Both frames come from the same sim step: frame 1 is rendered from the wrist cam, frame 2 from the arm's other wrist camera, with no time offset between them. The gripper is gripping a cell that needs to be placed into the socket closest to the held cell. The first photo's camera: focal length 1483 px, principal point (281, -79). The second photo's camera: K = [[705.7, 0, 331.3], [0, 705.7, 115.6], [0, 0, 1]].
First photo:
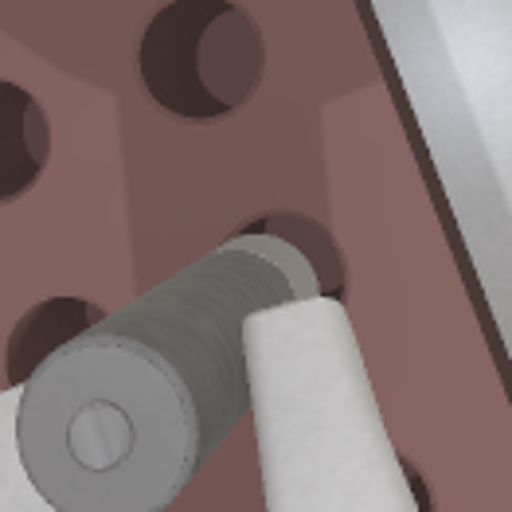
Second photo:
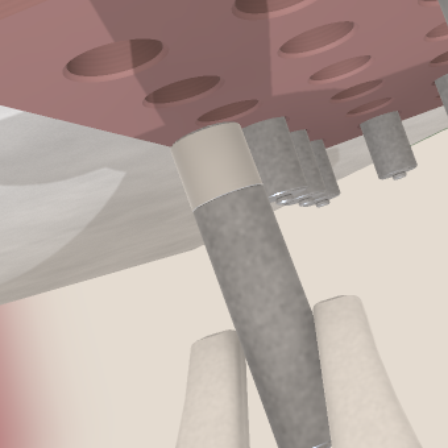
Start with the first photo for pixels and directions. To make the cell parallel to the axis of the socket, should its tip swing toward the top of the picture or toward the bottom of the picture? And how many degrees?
1° down
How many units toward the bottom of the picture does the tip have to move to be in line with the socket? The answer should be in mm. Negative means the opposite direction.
-0.4
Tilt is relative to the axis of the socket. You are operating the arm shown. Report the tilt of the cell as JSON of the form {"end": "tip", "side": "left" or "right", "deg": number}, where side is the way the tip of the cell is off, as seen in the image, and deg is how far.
{"end": "tip", "side": "right", "deg": 3}
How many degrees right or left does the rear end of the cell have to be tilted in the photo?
3° right.
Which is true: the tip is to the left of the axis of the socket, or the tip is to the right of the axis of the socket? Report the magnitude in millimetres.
0.9 mm left
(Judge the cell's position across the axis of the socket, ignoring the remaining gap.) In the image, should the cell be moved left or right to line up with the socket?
Right
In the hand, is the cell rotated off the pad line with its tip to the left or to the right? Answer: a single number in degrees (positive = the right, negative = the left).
5
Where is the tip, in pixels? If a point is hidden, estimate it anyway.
(259, 296)
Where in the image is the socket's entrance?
(280, 279)
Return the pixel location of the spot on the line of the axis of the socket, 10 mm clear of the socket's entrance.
(265, 297)
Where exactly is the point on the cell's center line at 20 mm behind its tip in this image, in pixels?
(204, 344)
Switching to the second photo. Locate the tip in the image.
(204, 135)
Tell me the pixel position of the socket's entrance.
(184, 92)
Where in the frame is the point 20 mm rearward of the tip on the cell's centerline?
(253, 266)
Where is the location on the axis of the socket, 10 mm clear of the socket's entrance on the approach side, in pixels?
(204, 156)
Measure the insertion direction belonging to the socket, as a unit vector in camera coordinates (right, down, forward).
[-0.32, -0.93, 0.19]
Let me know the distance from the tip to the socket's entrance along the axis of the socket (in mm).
7.1
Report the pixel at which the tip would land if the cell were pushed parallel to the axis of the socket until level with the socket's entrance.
(190, 90)
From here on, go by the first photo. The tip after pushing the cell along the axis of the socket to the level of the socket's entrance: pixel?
(270, 284)
